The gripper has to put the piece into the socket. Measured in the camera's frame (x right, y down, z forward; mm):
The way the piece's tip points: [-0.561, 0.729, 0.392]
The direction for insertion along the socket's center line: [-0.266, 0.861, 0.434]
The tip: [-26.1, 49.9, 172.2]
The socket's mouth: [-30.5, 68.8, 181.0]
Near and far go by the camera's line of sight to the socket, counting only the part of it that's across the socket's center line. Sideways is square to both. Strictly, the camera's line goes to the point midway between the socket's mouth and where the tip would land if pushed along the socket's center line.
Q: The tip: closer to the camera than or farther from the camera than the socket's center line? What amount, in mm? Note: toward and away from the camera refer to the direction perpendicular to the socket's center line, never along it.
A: Farther, 0.6 mm
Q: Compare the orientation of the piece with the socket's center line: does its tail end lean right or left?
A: Right
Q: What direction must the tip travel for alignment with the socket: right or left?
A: Right
